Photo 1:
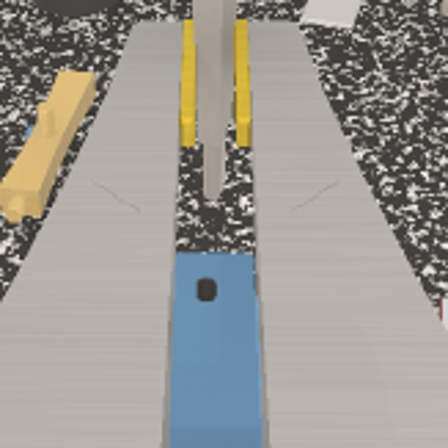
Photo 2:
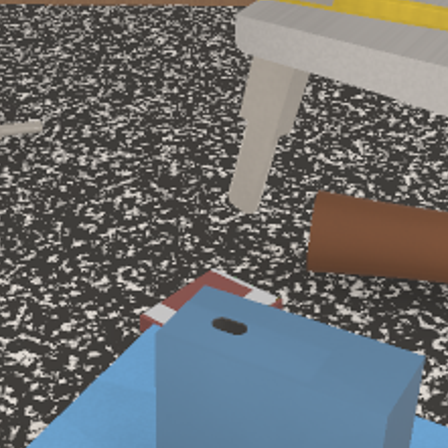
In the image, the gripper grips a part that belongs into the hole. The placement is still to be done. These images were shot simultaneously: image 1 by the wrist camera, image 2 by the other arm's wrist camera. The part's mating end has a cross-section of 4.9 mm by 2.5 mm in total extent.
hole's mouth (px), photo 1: [206, 289]
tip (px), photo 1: [214, 189]
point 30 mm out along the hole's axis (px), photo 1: [205, 133]
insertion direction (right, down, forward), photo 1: [0.01, 0.86, 0.51]
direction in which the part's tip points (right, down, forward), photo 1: [0.00, 0.73, 0.68]
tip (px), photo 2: [242, 205]
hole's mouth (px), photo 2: [229, 326]
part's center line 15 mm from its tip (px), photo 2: [268, 111]
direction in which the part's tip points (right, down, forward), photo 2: [-0.17, 0.76, 0.63]
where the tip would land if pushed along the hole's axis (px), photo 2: [236, 322]
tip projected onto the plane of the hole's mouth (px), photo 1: [214, 291]

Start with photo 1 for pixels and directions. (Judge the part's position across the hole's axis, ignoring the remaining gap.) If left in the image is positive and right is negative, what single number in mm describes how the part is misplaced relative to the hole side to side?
-1.3 mm

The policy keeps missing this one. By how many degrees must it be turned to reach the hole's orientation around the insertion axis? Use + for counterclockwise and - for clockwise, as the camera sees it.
17°

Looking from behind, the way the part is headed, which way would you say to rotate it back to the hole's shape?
Counterclockwise.

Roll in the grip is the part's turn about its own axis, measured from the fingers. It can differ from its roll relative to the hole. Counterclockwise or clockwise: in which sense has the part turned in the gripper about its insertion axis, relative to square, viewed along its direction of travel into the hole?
Clockwise

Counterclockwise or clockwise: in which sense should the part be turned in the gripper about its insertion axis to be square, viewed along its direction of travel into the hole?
Counterclockwise

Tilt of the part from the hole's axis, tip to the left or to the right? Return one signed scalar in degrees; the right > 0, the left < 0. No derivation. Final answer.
0

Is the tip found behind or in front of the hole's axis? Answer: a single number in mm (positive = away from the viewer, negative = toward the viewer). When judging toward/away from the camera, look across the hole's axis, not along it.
-0.6

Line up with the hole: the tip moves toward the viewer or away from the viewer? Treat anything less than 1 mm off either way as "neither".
neither

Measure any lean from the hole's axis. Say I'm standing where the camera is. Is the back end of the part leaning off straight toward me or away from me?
Toward

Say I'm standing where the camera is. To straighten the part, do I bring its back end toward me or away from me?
Away

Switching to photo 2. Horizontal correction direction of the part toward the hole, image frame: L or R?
L

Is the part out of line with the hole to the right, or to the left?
right
